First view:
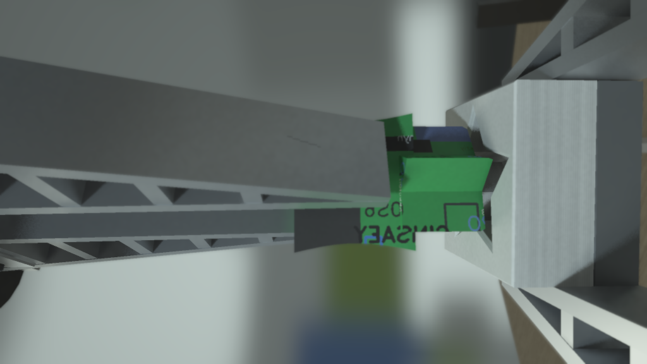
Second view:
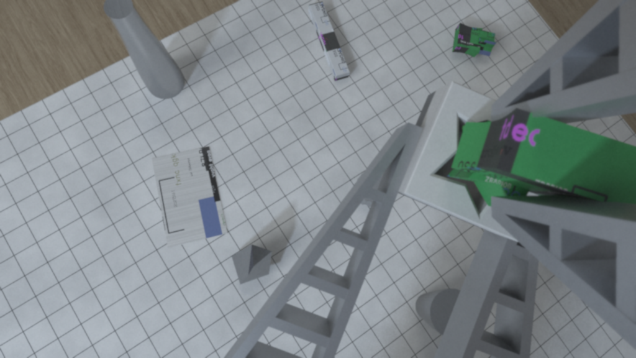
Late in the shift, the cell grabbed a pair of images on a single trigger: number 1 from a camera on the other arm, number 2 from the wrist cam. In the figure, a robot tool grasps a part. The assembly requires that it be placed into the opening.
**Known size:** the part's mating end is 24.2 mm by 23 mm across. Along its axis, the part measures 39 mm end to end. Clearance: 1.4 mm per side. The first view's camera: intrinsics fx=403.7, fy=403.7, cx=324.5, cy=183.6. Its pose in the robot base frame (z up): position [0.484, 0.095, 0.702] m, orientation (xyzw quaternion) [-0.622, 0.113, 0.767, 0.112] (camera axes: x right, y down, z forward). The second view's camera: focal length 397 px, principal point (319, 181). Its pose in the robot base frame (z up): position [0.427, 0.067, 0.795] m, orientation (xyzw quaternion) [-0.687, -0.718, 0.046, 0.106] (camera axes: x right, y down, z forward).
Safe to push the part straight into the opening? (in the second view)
Not yet. Turn the part 6 degrees clockwise, as seen from its rear end. Then push it straight in.
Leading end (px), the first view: (469, 183)
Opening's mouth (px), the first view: (472, 182)
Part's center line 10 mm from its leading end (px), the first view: (424, 183)
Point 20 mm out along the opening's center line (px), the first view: (382, 182)
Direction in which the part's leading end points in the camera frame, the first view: [1.00, -0.01, 0.06]
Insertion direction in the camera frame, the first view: [1.00, 0.00, 0.05]
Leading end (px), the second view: (486, 161)
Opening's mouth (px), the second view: (486, 162)
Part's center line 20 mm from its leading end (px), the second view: (523, 161)
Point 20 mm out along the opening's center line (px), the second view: (523, 161)
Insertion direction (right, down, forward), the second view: [-0.03, -0.04, 1.00]
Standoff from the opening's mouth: 1 mm
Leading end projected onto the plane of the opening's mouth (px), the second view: (485, 161)
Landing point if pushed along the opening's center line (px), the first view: (472, 183)
